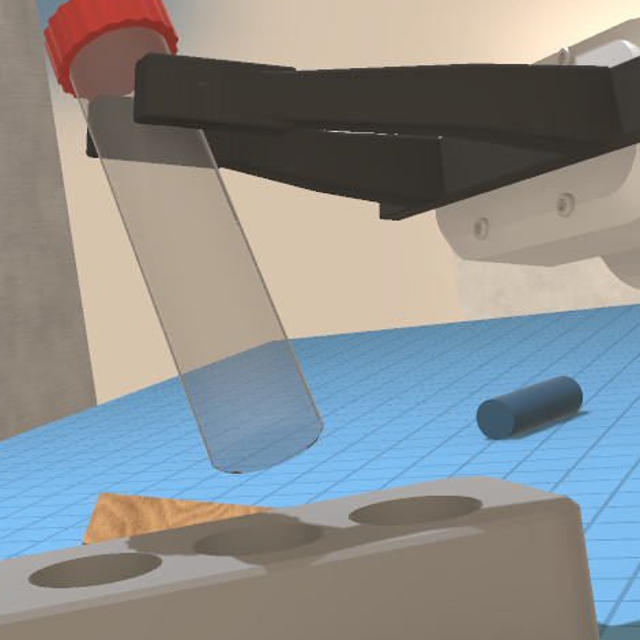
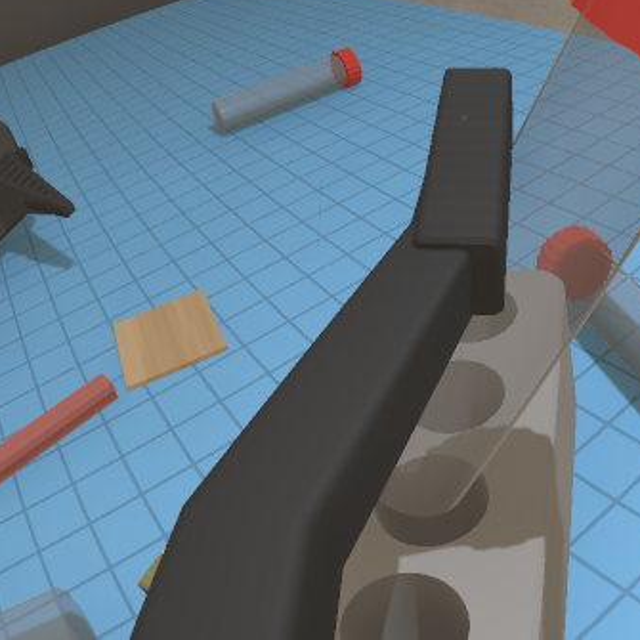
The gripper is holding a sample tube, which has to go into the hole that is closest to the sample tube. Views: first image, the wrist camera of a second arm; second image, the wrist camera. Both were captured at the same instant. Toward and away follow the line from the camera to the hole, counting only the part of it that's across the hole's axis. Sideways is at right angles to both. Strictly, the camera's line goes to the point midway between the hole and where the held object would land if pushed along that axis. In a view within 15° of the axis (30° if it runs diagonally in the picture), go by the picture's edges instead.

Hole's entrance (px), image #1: [257, 539]
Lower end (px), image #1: [269, 449]
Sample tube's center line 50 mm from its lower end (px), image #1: [181, 225]
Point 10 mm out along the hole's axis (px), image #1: [249, 485]
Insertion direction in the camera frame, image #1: [0.15, 0.99, 0.01]
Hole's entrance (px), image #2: [431, 498]
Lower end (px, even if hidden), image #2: [410, 471]
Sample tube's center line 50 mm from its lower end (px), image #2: [520, 288]
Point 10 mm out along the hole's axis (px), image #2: [421, 470]
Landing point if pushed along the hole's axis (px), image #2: [427, 516]
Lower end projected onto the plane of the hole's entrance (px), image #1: [282, 534]
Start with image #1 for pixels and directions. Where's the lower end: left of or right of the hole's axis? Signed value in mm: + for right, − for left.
+4.5
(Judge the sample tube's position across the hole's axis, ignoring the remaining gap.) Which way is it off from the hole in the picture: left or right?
Right
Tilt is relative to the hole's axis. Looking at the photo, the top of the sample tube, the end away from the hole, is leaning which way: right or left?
left
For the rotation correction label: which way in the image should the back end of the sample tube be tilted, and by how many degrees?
Right, 12°
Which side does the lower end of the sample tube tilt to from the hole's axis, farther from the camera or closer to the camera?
Closer
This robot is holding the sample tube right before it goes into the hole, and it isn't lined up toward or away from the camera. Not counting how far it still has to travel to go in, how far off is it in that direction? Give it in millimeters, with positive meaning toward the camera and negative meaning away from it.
-1.4 mm
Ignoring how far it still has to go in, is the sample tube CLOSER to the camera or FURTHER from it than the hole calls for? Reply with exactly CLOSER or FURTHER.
FURTHER
